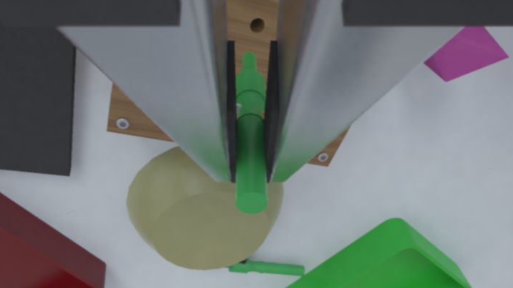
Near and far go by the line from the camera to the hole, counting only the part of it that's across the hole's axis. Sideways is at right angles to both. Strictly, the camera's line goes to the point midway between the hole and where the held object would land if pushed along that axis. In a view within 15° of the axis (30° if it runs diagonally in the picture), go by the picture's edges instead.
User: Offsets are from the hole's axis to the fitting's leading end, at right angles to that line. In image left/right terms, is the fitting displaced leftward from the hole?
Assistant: Yes
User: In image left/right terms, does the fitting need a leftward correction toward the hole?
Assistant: No
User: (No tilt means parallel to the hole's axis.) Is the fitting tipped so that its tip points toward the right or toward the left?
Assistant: Its tip points toward the right.
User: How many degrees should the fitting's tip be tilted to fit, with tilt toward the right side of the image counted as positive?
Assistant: -9°
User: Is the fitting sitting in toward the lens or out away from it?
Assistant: out
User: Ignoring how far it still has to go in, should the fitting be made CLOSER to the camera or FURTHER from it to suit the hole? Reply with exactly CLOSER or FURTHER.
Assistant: CLOSER
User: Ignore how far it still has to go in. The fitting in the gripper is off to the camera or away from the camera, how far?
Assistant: Away from the camera, 3.0 mm.
